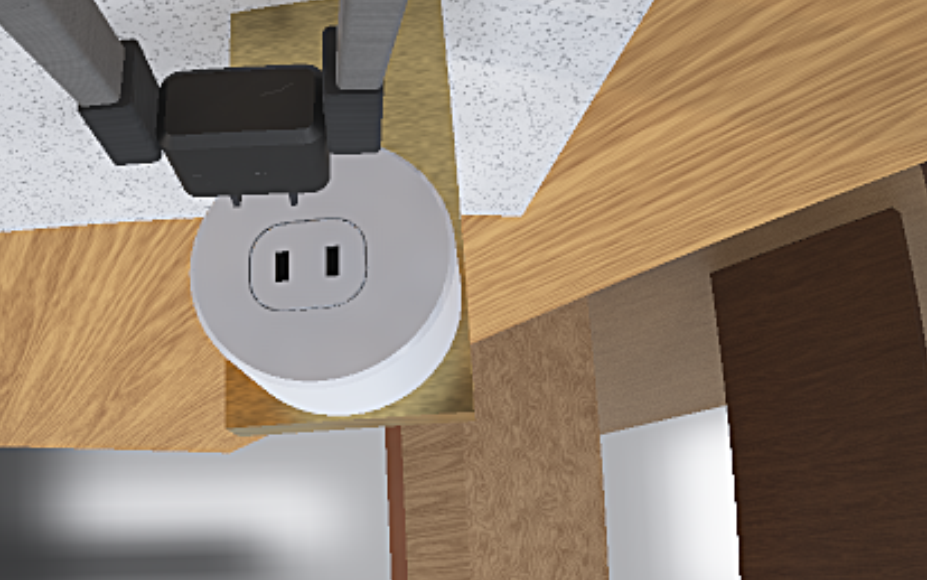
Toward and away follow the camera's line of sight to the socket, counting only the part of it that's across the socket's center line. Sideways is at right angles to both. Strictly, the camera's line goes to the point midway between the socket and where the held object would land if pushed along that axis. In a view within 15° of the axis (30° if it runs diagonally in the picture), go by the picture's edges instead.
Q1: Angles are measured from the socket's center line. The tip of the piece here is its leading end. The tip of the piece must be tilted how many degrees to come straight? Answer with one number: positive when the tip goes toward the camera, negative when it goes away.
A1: +8°

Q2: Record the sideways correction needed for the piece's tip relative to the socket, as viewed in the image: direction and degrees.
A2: Right, 6°

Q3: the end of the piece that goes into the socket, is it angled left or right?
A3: left

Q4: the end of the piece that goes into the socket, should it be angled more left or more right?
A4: right

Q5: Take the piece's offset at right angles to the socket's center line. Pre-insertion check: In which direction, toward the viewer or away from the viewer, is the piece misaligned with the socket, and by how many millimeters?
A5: Away from the viewer, 9.2 mm

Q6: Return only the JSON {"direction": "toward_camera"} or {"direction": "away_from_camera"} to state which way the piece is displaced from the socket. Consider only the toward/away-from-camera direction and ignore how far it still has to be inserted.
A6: {"direction": "away_from_camera"}
